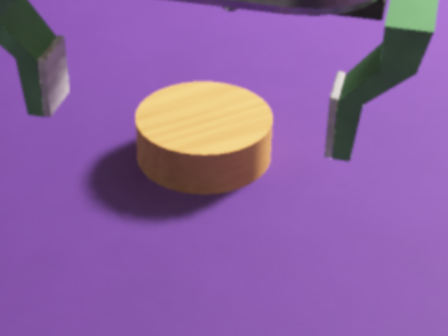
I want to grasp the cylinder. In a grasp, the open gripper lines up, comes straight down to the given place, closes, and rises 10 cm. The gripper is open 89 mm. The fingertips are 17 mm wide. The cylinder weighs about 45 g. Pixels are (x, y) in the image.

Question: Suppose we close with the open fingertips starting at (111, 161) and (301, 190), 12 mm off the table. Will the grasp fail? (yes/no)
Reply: yes
